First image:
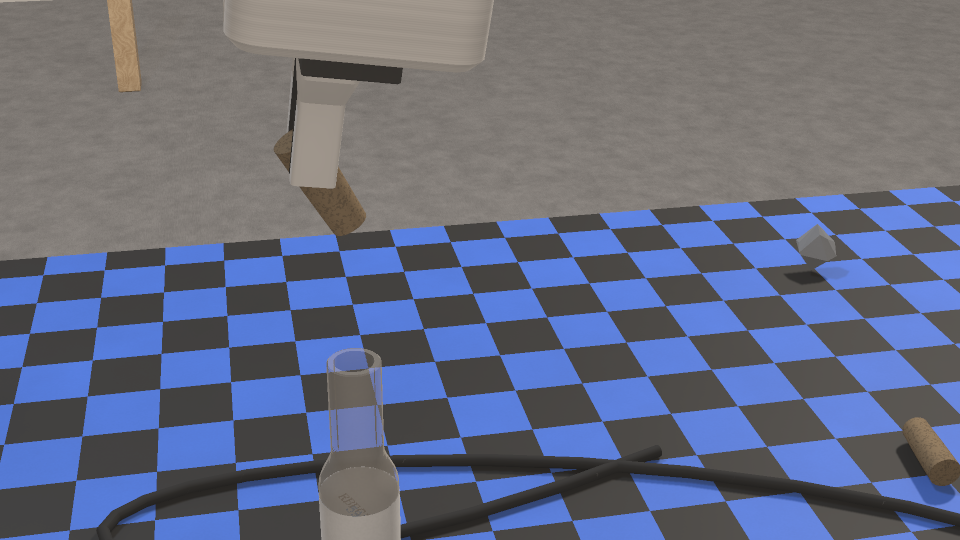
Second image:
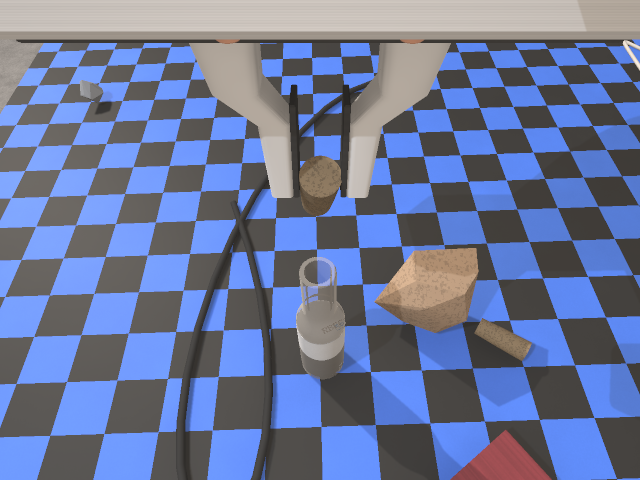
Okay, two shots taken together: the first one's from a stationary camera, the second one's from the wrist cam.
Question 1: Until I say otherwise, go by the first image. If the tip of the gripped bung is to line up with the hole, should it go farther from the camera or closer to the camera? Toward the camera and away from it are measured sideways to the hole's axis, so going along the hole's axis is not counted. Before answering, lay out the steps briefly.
The first image: tip at (349, 223), hole at (353, 361)
The second image: tip at (316, 201), hole at (317, 271)
Let g be the gap along the axis, d the offset away from the first image's camera, and s the offset to the right in the first image
s ≈ 0.4 mm
In the first image it looks 36.7 mm out along the axis: 0.85 g + 0.52 d = 36.7
In the second image it looks 1.0 mm across the axis (right is positive): -0.99 d + 0.12 s = 1.0
Solving: g = 43.8 mm, d = -1.0 mm
Final answer: Farther
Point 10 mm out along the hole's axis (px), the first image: (352, 330)
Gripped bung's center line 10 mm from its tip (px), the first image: (330, 194)
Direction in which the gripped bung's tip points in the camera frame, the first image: [0.43, 0.72, 0.54]
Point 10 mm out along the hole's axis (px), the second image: (317, 258)
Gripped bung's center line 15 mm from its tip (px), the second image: (318, 189)
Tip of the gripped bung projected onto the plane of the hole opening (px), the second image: (320, 271)
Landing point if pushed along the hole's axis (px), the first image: (355, 362)
